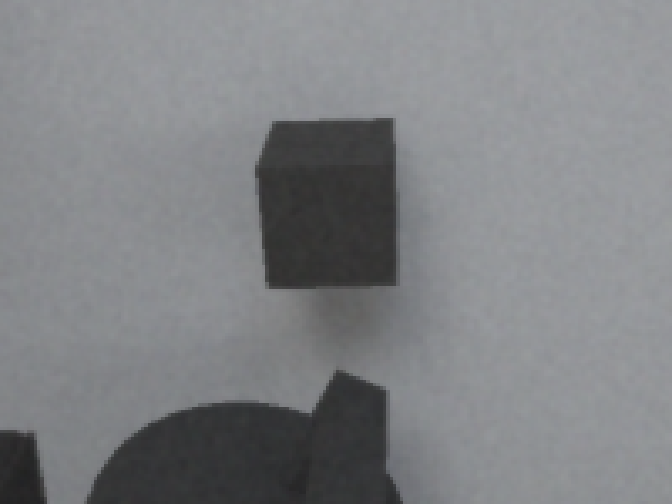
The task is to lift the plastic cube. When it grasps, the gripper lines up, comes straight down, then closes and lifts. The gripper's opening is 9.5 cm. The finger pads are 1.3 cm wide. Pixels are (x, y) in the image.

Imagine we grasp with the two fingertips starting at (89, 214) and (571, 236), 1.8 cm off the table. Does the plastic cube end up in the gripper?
Yes
